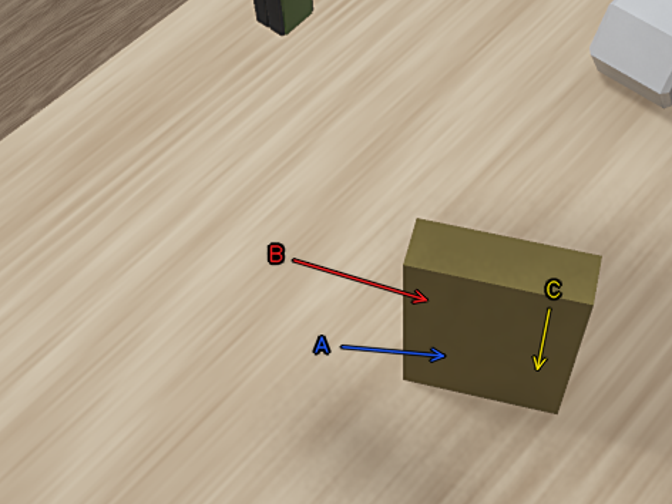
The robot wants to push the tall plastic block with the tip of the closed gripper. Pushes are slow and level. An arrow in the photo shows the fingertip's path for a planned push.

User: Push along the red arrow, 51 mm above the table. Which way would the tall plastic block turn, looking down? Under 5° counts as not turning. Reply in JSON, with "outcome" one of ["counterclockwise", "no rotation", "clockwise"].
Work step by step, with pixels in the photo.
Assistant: The push goes from [293, 260] to [425, 299].
In the photo, it goes mostly right.
The center of mass is at [492, 324]. Projected to the push's height, it's at [493, 319].
The push's line passes through the center of mass.
Pushing right, through the center of mass, slides it with almost no turn.
Answer: {"outcome": "no rotation"}
